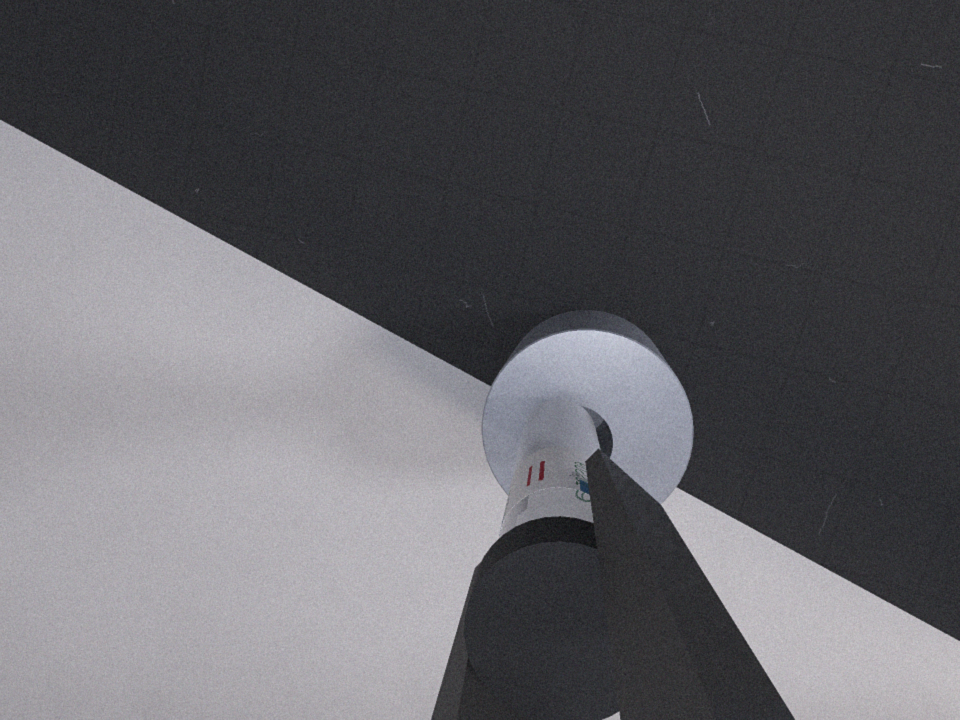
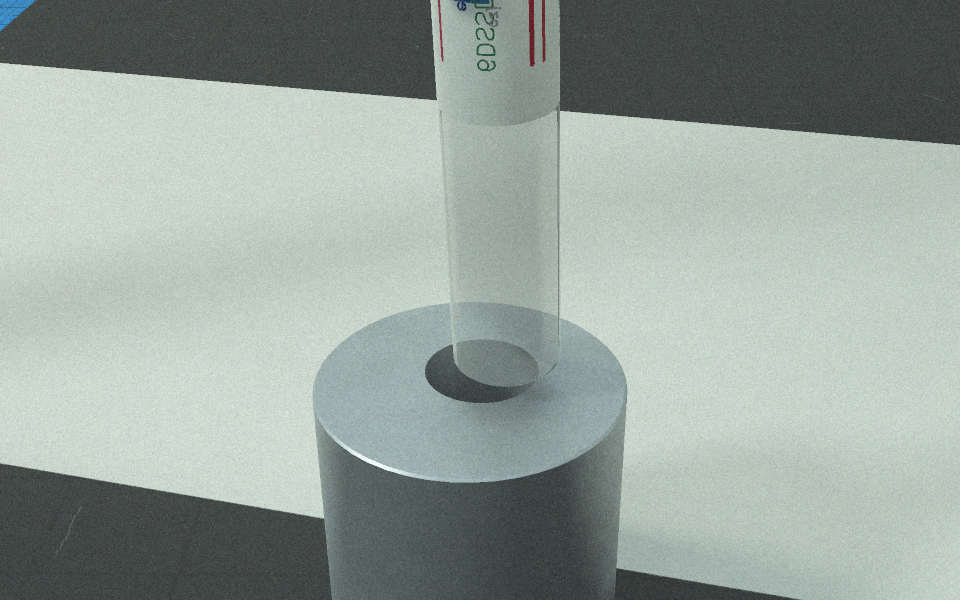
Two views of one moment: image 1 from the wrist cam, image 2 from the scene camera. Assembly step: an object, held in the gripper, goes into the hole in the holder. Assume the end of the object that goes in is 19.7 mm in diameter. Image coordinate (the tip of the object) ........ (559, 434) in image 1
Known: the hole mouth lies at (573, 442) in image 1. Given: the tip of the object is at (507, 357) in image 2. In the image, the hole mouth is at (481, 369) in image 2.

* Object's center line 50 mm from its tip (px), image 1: (559, 492)
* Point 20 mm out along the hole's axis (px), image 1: (572, 465)
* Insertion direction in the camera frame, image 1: [0.15, -0.16, 0.98]
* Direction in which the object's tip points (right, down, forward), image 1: [0.11, -0.12, 0.99]
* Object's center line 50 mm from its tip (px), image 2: (498, 107)
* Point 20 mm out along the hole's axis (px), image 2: (480, 277)
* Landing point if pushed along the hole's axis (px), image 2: (507, 377)
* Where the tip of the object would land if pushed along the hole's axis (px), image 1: (559, 429)
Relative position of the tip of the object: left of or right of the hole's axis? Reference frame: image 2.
Right
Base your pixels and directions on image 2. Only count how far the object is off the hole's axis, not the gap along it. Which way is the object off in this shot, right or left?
It's off to the right.
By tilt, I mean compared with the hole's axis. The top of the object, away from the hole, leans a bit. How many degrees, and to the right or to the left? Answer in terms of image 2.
2° to the left
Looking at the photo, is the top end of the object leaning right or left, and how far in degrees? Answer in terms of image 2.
Left, 2°
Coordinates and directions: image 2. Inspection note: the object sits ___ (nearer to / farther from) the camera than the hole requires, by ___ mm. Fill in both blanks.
Nearer to, 3 mm
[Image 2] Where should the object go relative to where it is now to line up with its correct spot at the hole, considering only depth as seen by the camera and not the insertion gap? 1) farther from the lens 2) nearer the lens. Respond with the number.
1
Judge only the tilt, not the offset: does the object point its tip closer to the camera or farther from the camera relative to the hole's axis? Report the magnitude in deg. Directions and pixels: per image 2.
Farther, 3 deg
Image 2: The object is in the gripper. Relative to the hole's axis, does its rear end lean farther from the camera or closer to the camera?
Closer
